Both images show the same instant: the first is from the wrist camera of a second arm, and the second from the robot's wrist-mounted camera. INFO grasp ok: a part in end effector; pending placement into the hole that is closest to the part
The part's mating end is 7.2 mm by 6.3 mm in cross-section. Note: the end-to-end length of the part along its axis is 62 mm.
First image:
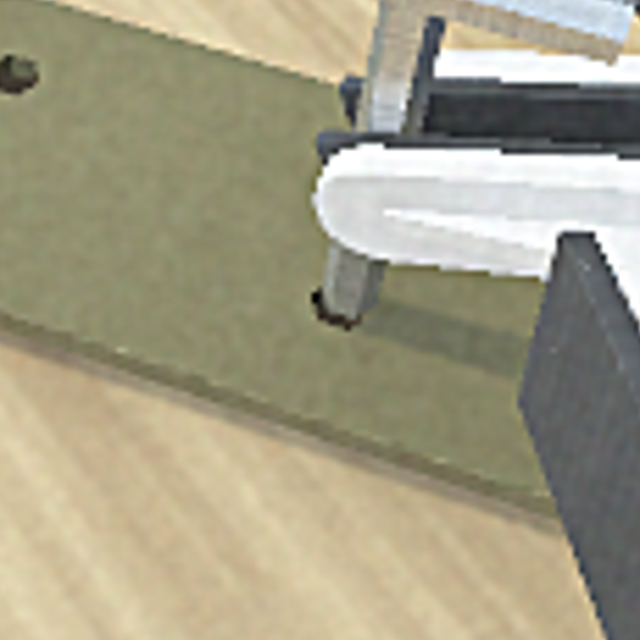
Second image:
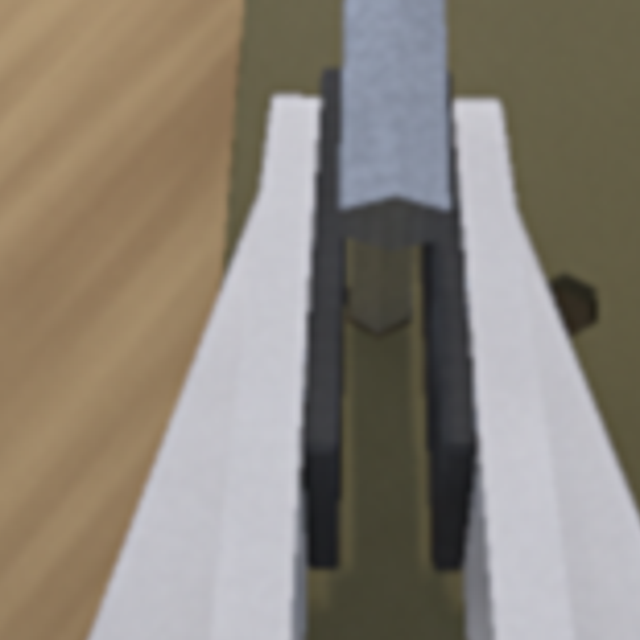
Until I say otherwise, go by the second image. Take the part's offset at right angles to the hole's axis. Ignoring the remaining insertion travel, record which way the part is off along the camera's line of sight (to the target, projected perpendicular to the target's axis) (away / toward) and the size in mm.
Toward, 1 mm
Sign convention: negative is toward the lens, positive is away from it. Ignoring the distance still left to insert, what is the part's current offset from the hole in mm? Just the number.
-1
